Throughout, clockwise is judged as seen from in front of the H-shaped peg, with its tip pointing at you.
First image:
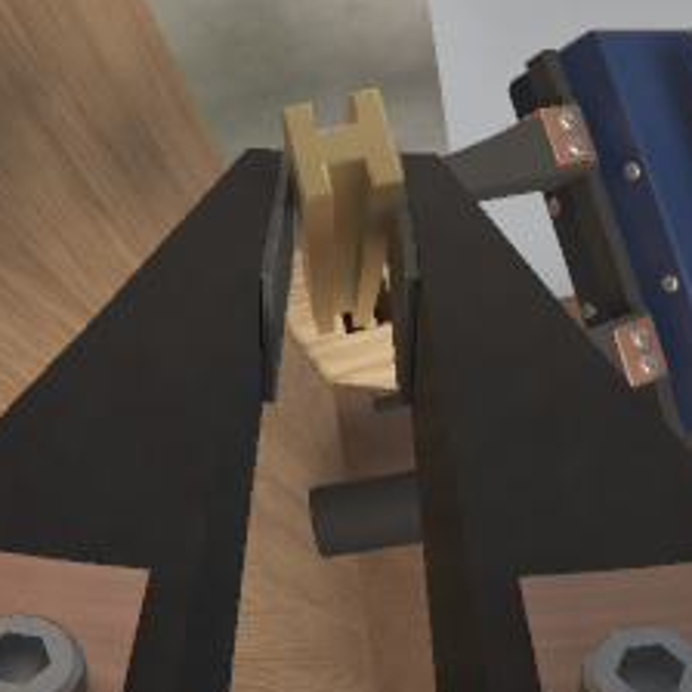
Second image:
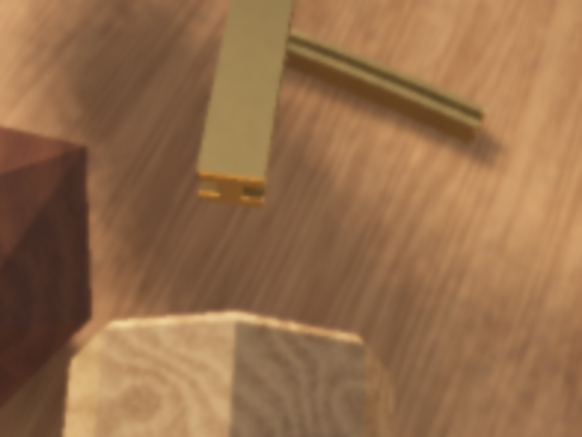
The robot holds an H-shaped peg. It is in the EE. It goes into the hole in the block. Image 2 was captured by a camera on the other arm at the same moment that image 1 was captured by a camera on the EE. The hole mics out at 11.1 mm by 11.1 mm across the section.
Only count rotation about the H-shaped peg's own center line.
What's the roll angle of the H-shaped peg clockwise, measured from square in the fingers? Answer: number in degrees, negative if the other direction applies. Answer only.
15
